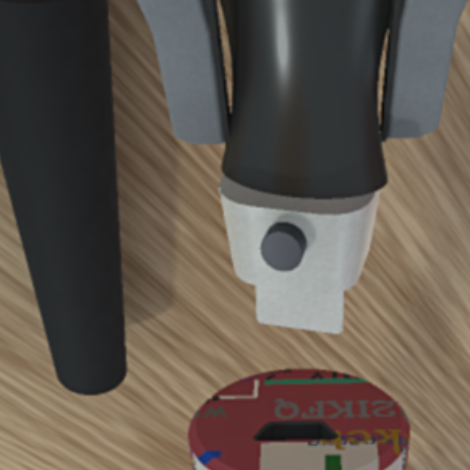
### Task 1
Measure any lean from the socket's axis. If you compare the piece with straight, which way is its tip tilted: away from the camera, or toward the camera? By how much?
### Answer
Away from the camera, 9 degrees
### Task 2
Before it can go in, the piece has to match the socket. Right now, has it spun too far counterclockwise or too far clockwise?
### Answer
clockwise
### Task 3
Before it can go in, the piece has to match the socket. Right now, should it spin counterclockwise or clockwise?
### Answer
counterclockwise
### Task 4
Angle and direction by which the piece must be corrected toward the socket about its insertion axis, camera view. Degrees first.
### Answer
13° counterclockwise
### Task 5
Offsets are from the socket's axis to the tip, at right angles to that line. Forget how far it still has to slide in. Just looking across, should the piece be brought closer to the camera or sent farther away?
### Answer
farther away
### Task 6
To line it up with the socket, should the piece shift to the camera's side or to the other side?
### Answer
the other side
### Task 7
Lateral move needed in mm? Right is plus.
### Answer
-1.6 mm
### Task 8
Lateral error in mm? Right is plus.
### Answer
1.6 mm
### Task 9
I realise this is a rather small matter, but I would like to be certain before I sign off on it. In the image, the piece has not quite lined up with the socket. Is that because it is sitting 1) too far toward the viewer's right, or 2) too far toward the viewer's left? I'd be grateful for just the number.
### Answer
1
